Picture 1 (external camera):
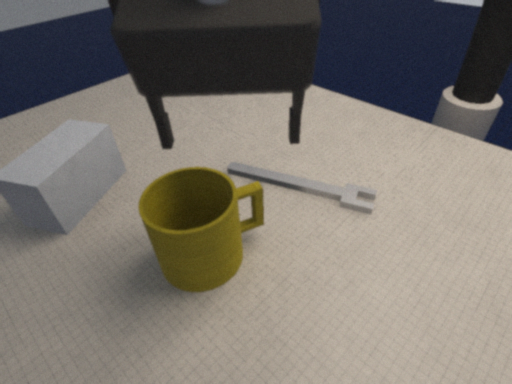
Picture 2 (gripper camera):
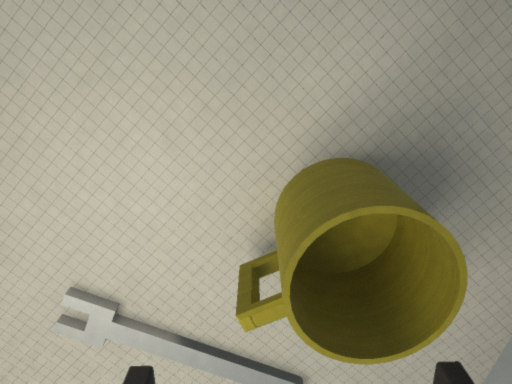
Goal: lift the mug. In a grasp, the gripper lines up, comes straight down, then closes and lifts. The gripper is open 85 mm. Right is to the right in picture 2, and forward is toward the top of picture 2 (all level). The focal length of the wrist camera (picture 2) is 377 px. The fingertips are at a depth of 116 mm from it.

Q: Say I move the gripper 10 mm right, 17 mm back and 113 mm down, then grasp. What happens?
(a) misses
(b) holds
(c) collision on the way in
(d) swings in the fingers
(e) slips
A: b
